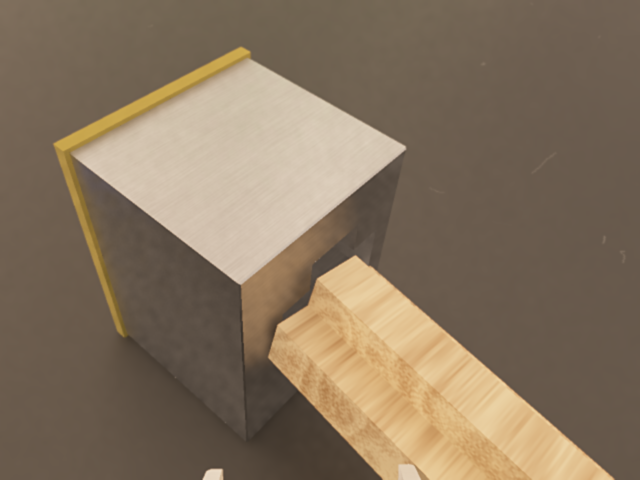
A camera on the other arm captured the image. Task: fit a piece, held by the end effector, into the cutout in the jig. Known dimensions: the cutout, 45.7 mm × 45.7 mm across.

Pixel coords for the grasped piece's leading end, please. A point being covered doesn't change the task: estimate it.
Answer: [321, 309]
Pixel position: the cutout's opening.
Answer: [329, 290]
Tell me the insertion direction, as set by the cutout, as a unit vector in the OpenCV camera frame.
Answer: [-0.76, -0.52, 0.38]
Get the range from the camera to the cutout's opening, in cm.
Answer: 19.1 cm
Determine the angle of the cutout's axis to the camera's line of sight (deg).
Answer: 71 degrees
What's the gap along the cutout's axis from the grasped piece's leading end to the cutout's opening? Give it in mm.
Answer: 3.2 mm
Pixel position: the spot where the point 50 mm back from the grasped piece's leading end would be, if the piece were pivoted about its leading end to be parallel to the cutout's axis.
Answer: [457, 411]
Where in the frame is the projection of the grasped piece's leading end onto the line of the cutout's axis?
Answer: [337, 295]
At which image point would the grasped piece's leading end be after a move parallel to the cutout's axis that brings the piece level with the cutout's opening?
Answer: [313, 304]
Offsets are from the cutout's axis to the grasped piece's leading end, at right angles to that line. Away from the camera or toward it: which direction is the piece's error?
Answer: Toward the camera.
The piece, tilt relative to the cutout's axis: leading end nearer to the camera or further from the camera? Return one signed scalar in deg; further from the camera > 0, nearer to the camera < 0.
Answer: 0
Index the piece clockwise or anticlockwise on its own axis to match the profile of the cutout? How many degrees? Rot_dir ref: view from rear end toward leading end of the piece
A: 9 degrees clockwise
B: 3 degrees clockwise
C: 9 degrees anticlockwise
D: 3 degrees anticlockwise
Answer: C
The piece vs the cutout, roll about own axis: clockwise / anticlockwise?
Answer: Clockwise
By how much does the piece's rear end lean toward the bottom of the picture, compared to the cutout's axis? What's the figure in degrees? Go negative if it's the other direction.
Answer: +7
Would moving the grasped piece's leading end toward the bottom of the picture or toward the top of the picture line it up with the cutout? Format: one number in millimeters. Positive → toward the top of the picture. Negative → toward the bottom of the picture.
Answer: +6.7
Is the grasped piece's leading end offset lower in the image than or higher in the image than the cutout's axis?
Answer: Lower
